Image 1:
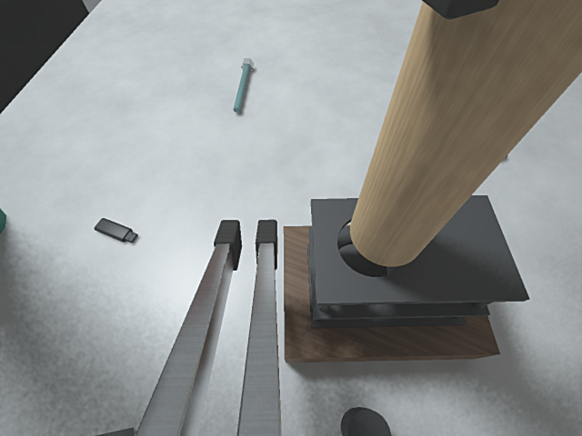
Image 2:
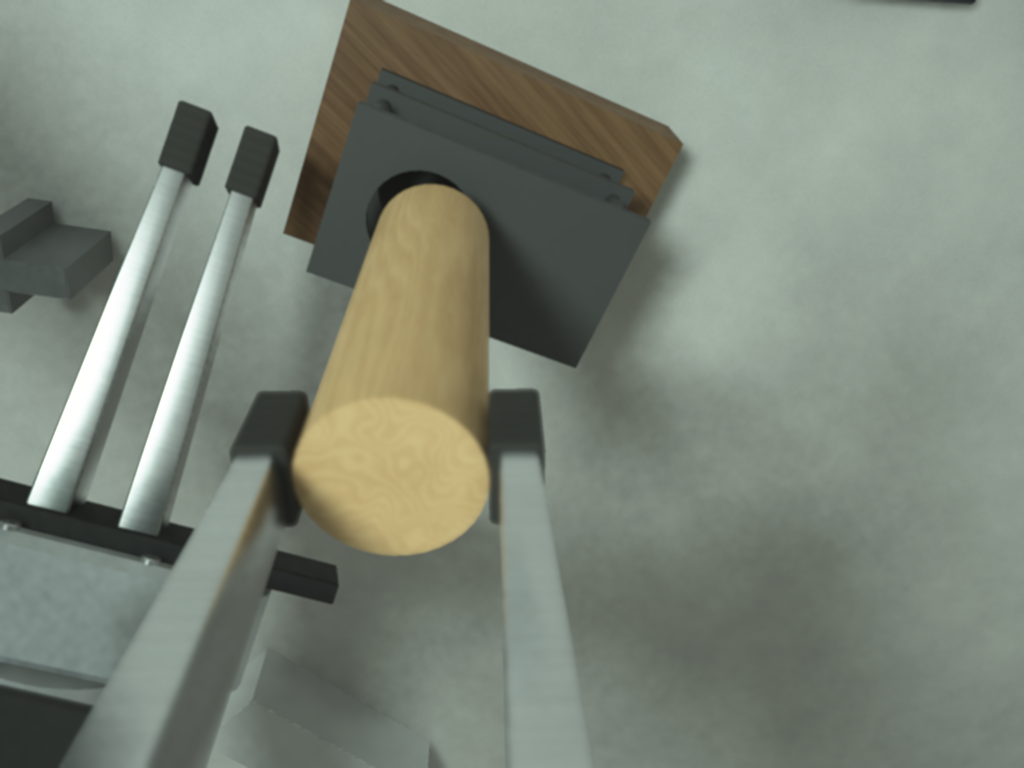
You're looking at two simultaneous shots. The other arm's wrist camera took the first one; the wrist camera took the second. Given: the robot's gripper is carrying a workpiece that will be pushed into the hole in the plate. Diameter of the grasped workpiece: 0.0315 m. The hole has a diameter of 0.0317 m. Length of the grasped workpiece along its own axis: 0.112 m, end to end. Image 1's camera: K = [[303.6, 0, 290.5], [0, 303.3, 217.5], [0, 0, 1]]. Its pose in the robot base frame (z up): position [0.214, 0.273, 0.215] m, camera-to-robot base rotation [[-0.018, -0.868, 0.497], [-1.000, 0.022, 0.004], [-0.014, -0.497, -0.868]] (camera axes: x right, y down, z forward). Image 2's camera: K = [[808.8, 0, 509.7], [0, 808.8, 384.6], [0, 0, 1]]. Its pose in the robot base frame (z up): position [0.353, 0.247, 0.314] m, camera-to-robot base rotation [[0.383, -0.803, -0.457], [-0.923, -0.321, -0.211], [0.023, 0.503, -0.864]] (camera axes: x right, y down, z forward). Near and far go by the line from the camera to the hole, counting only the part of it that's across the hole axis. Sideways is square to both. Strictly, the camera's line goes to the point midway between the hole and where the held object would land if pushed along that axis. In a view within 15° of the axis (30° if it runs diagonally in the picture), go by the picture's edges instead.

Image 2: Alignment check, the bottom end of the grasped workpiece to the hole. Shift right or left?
left

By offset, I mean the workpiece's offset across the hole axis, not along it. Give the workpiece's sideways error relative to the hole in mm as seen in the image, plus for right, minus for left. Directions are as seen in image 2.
+4.3 mm
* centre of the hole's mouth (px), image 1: [371, 244]
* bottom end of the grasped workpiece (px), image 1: [386, 232]
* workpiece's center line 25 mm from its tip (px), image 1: [403, 201]
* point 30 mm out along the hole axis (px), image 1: [388, 210]
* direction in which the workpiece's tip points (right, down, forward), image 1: [0.01, 0.50, 0.87]
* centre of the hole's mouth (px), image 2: [420, 224]
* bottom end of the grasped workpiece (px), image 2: [432, 239]
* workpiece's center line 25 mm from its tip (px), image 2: [427, 273]
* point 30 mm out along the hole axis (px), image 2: [412, 262]
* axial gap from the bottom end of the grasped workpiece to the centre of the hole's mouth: 10.3 mm
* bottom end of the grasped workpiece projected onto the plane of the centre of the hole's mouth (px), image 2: [435, 227]
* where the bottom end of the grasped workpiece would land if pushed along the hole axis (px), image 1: [380, 242]
